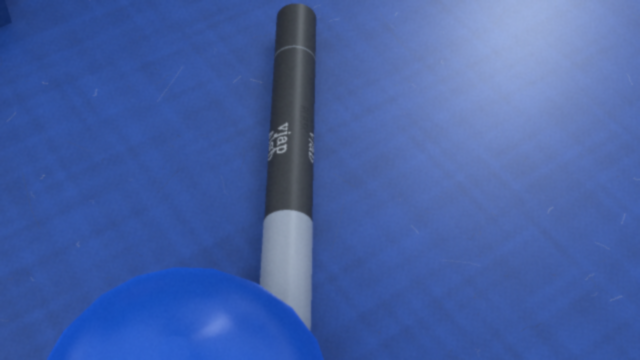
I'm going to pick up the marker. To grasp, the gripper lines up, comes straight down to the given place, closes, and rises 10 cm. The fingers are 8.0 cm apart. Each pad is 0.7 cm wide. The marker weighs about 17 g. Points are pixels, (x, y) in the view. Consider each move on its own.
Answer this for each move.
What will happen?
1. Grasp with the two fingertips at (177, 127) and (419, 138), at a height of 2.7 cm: The fingers miss it, and close on air.
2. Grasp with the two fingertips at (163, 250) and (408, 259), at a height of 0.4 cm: It's held firmly, and lifts cleanly.
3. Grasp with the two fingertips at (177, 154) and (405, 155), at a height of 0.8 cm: It's held firmly, and lifts cleanly.
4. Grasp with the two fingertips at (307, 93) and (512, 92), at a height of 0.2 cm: A finger hits the marker on the way in.
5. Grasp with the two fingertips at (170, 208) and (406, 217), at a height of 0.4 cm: It's held firmly, and lifts cleanly.
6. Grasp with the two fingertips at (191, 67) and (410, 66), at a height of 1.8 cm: The fingers miss it, and close on air.
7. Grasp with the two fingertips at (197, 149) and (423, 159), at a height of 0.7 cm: It's held firmly, and lifts cleanly.
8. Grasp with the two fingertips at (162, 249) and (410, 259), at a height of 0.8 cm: It's held firmly, and lifts cleanly.
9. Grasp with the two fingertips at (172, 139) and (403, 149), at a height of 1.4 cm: It slips out of the fingers as they lift.
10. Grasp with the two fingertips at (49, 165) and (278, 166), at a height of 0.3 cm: A finger hits the marker on the way in.
